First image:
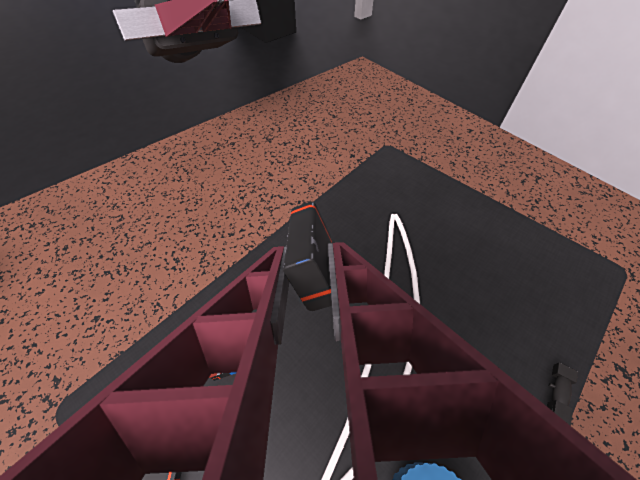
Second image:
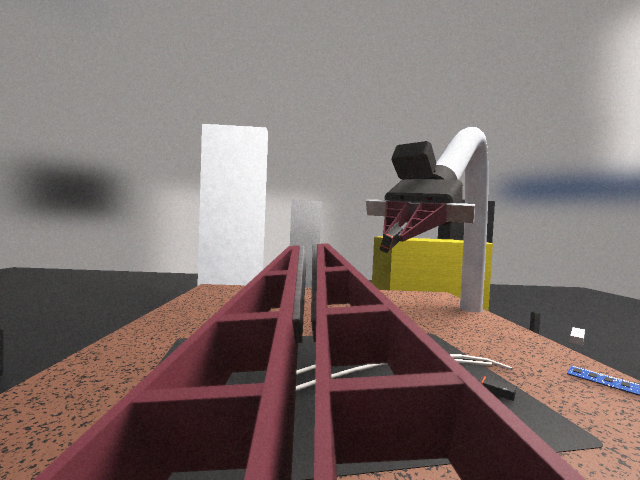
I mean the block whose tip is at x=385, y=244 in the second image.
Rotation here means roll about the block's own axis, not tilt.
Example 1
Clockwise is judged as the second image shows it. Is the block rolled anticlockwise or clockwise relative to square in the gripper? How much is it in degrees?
18° clockwise
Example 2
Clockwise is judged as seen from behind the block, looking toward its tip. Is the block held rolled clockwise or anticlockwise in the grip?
anticlockwise
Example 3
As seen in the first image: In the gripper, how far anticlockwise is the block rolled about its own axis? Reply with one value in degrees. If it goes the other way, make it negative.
+18
